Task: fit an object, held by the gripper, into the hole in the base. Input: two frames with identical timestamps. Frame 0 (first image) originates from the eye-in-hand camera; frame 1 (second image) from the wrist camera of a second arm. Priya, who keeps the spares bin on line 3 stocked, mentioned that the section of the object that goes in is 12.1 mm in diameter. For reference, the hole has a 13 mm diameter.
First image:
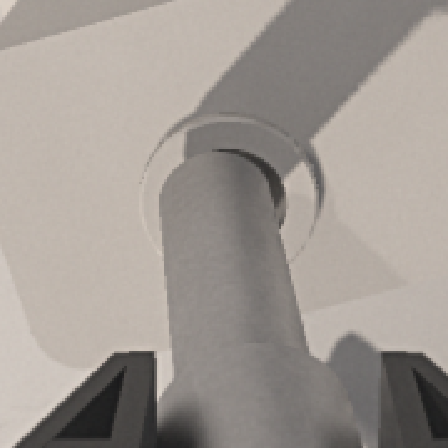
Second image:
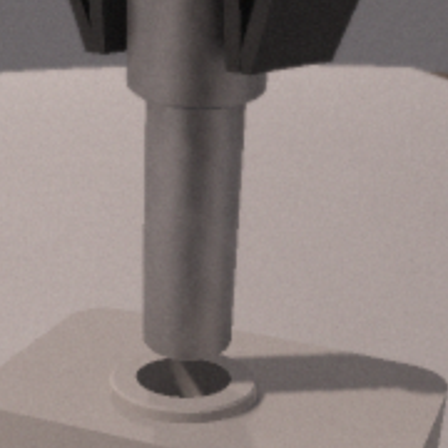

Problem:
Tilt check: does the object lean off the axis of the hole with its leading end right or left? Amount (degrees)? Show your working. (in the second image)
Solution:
Leading end at (187, 335)
30 mm back along its center line: (194, 132)
If it were straight, that would be at (195, 120)
The difference has a component of 0.7 px left
At about 8.05 px/mm, that's 0.7 / 8.05 = 0.1 mm
Its back end leans asin(0.1 / 30) = 0° that way
Answer: 0°
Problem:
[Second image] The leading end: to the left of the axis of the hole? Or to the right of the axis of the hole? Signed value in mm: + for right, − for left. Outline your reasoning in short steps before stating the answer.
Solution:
Leading end at (187, 335), hole at (183, 376)
Gap along the axis ≈ 5.0 mm
Pushed straight in, it lands at (185, 368)
Its miss has a component of 1.8 px right
Scale that way ≈ 7.25 px/mm
Offset = 1.8 / 7.25 = 0.2 mm
Answer: 0.2
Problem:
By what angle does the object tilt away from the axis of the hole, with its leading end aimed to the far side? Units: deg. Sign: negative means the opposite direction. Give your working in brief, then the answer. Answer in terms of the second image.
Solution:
If it were straight, the object would be seen about 67° from end-on
It's seen about 57° from end-on
Its back end leans 67 - 57 = 10° to the near side, so its leading end points to the far side
Answer: 10
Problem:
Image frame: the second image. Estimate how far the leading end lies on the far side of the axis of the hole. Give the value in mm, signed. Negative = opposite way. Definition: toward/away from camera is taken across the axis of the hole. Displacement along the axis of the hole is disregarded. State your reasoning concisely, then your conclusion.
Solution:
The second image: leading end at (187, 335), hole at (183, 376)
The first image: leading end at (215, 201), hole at (229, 204)
Let g be the gap along the axis, d the offset away from the second image's camera, and s the offset to the right in the second image
s ≈ 0.3 mm
In the second image it looks 5.6 mm out along the axis: 0.91 g + 0.42 d = 5.6
In the first image it looks -0.2 mm out along the axis: 0.38 g - 0.71 d - 0.59 s = -0.2
Solving: g = 4.9 mm, d = 2.7 mm
Answer: 2.7
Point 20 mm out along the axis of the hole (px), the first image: (226, 282)
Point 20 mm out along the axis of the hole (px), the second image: (189, 237)
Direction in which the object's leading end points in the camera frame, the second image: [-0.04, 0.75, 0.67]
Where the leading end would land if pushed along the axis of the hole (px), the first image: (216, 184)
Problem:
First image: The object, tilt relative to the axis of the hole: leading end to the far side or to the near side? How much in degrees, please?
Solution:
8° to the near side
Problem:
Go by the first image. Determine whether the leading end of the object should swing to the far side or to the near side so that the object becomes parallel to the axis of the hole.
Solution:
Far side
